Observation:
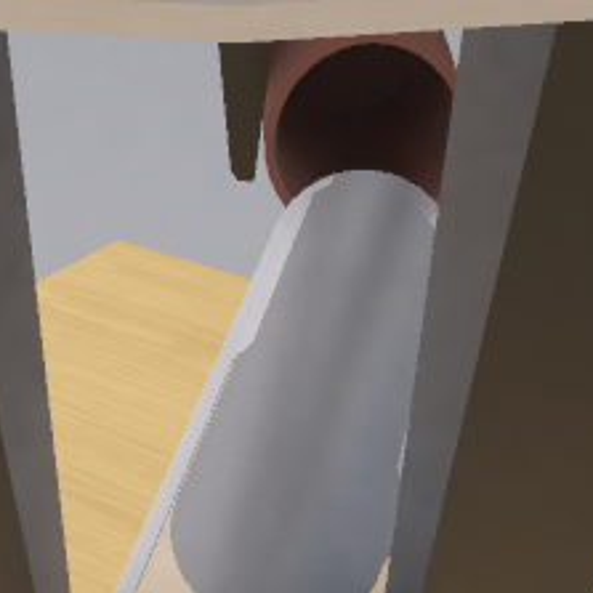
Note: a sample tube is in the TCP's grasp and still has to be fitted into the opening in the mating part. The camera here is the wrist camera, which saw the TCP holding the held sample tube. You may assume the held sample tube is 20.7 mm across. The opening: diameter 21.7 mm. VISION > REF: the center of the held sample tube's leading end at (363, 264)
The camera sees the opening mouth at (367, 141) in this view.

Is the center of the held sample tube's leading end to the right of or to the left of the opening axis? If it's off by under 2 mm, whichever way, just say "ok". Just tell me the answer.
Left
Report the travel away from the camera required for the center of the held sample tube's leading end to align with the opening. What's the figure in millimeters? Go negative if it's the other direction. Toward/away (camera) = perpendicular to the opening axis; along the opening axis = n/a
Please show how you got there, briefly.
Tip at (363, 264), opening at (367, 141)
Gap along the axis ≈ 24.4 mm
Pushed straight in, it lands at (352, 185)
Its miss has a component of 39.8 px further from the camera
Scale that way ≈ 8.51 px/mm
Offset = 39.8 / 8.51 = 4.7 mm
=> -4.7
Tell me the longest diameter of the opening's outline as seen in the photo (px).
194 px
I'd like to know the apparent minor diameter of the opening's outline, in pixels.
180 px
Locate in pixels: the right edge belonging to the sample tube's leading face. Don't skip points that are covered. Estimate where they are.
(450, 250)
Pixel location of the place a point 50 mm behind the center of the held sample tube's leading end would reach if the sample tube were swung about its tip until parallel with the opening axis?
(397, 490)
